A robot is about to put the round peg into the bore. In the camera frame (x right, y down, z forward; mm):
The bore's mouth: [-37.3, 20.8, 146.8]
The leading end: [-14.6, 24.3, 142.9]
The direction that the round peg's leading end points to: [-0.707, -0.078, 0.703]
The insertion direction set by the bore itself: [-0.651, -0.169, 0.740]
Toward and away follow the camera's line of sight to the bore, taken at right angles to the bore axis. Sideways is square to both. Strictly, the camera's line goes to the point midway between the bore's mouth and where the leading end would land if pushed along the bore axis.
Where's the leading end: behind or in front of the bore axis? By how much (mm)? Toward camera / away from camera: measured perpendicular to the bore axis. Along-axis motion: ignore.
behind, 12.8 mm
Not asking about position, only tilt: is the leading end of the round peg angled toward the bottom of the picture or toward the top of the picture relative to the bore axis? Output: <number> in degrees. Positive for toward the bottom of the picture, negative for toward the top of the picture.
+6
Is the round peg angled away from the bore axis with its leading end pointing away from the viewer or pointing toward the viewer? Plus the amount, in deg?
toward, 1 degree
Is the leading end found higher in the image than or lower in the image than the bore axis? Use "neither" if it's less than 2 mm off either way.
higher
